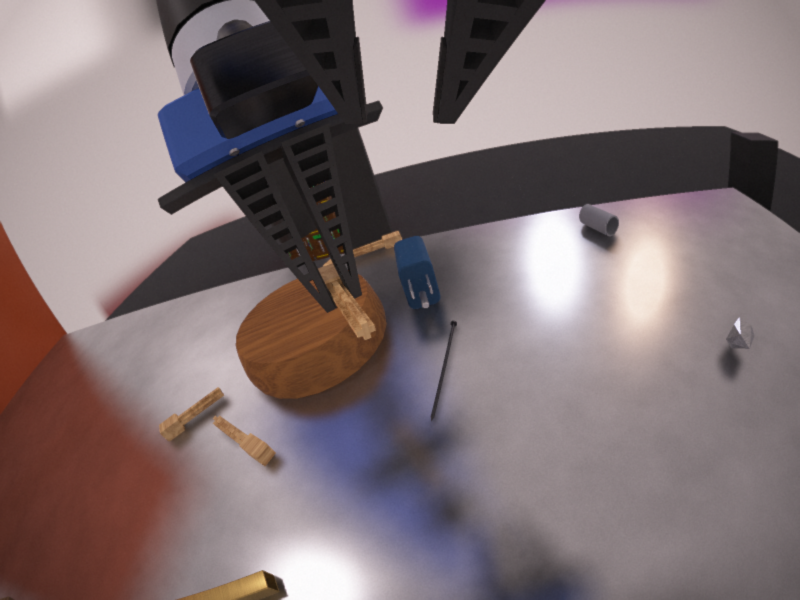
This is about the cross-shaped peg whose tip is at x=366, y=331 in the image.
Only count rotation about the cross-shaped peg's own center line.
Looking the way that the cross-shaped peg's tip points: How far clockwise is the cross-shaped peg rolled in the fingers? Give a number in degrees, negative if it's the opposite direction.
-7.7
